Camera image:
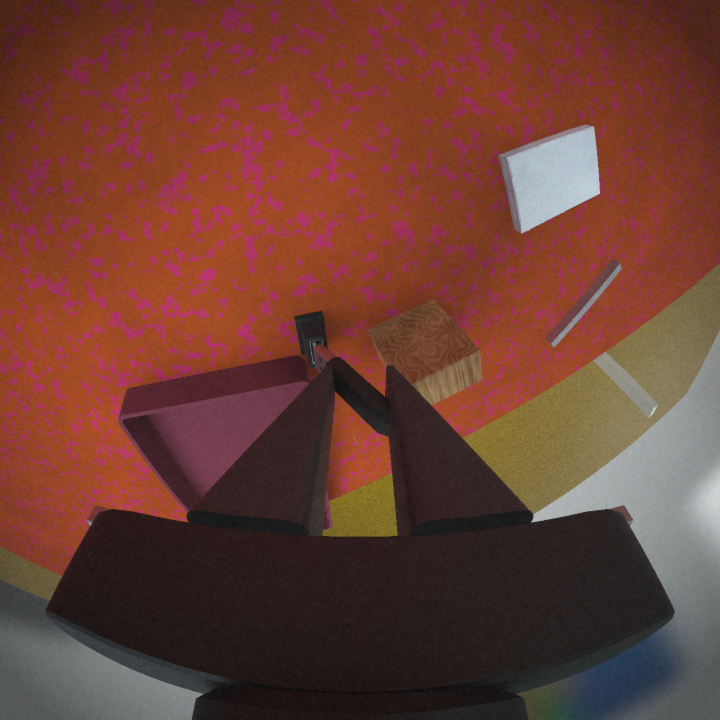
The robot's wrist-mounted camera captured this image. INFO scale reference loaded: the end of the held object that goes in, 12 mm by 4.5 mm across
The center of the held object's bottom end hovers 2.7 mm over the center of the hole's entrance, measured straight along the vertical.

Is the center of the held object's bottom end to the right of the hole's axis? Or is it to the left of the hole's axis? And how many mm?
left, 0.3 mm
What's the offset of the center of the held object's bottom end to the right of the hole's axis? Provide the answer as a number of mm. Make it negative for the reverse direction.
-0.3
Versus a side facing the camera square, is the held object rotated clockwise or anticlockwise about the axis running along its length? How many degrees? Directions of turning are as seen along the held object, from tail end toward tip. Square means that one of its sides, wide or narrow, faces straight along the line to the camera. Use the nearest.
clockwise, 31°
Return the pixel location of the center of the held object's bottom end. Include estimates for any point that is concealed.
[318, 355]
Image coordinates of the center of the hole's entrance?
[317, 351]
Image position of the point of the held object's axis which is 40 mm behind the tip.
[376, 410]
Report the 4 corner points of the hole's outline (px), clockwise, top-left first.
[310, 341], [321, 339], [324, 361], [313, 363]
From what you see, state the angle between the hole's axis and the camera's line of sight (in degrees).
39°
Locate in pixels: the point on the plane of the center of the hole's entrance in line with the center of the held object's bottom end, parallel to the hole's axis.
[317, 352]
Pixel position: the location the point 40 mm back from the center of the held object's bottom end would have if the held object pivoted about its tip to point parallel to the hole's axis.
[341, 423]
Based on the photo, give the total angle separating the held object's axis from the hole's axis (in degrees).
20°
